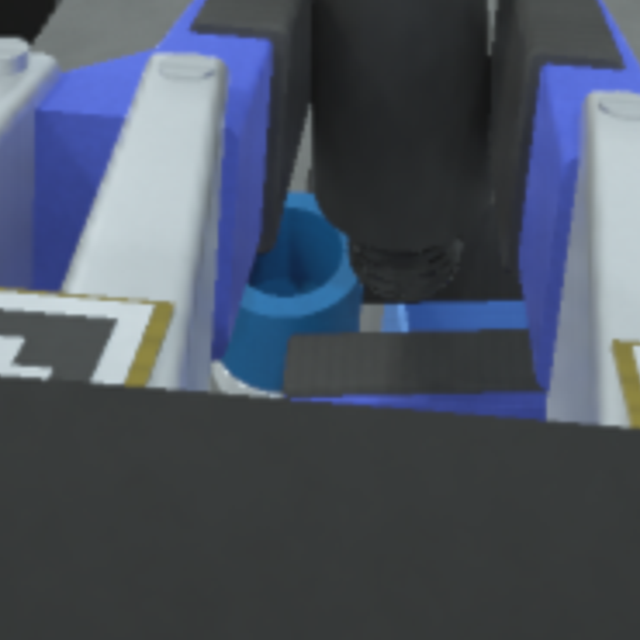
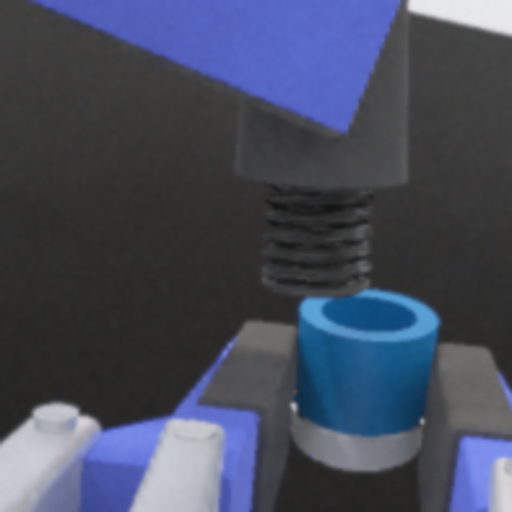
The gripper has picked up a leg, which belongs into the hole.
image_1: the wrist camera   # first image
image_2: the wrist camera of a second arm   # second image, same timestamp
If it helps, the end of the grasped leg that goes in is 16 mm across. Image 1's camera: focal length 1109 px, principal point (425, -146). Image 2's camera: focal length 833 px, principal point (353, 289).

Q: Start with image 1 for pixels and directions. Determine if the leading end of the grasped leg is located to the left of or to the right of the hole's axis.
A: Right
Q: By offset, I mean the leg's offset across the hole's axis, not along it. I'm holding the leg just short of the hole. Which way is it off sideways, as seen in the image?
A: Right.
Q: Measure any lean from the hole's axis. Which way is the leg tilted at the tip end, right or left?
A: Right
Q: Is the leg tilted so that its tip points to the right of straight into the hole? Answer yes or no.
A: yes
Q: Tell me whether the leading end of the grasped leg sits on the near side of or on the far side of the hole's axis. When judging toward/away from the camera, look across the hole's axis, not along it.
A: Near side
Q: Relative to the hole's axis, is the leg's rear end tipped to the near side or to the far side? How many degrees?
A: Near side, 2 deg
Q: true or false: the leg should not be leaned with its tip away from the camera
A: true
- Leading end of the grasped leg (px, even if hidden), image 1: (405, 255)
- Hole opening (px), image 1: (288, 250)
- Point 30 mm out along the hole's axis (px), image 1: (293, 98)
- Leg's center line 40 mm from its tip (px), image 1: (400, 35)
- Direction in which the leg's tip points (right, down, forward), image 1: [0.00, 0.85, 0.53]
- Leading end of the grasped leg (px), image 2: (315, 285)
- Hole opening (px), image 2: (369, 313)
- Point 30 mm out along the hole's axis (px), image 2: (387, 135)
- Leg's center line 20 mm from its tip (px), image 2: (322, 146)
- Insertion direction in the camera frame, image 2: [-0.09, 0.94, 0.34]
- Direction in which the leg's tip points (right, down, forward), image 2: [-0.06, 0.97, 0.25]
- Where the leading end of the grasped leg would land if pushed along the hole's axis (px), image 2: (310, 348)
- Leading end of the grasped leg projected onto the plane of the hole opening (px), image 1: (399, 303)
